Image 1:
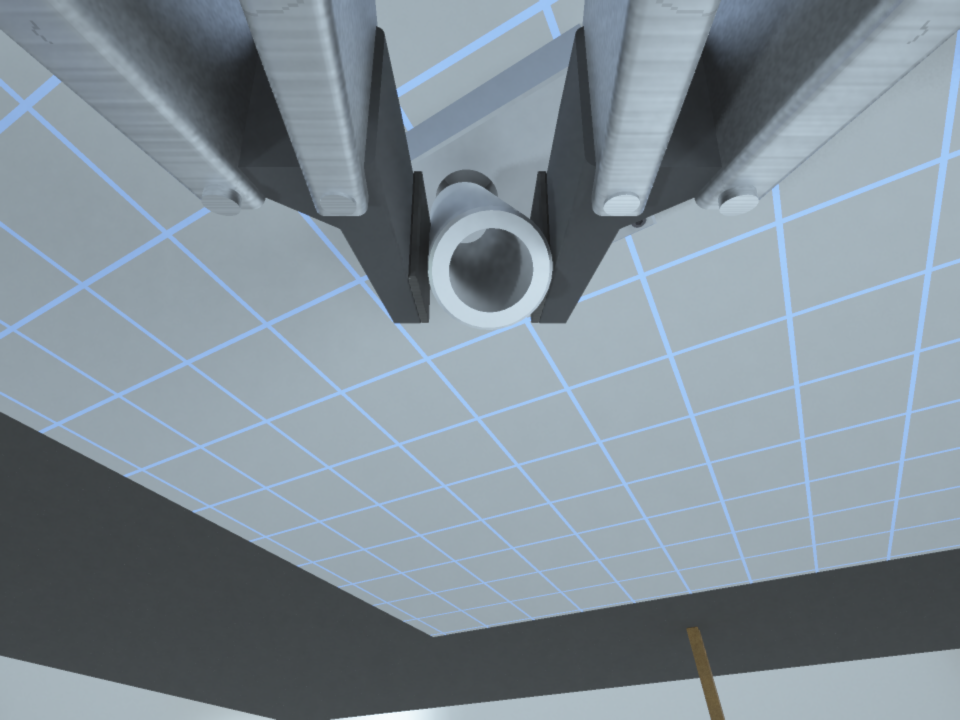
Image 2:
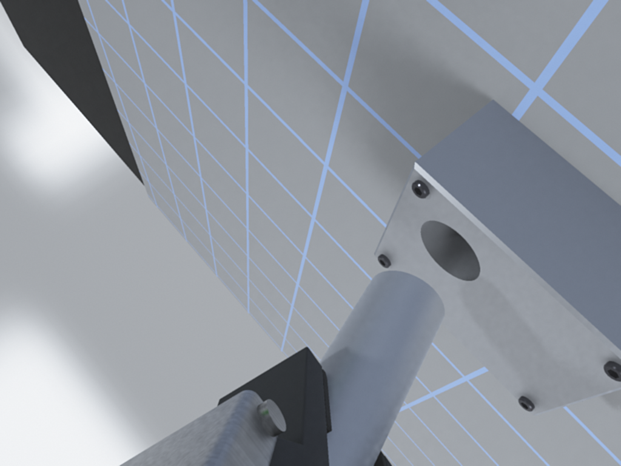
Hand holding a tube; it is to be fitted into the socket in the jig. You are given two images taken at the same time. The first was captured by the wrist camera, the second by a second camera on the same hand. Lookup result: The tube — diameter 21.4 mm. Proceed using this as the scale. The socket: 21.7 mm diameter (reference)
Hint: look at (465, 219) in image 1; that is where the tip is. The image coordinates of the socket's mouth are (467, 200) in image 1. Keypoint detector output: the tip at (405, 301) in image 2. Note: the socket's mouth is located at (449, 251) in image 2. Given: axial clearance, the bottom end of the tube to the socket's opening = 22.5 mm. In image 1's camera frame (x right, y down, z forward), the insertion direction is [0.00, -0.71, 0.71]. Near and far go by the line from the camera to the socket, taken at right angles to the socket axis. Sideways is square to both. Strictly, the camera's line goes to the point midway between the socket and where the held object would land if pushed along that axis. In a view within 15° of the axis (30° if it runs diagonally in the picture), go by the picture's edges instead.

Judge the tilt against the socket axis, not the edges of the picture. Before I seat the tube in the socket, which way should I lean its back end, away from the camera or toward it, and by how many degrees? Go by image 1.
Away from the camera, by 23 degrees.

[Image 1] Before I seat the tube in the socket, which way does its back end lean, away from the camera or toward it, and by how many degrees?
Toward the camera, by 23 degrees.

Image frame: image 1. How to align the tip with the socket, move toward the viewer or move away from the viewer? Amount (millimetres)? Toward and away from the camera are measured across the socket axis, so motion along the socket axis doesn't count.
5 mm away

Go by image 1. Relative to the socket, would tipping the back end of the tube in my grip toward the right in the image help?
No

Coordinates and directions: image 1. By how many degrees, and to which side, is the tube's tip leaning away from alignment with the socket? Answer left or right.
4 degrees, left
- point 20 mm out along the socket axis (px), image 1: (465, 230)
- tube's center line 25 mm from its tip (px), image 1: (470, 230)
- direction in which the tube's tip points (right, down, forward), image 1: [-0.09, -0.38, 0.92]
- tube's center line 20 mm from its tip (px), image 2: (375, 356)
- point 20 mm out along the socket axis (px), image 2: (401, 294)
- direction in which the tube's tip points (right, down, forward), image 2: [0.48, -0.60, 0.64]
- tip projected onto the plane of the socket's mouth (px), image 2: (460, 251)
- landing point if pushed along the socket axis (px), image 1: (466, 185)
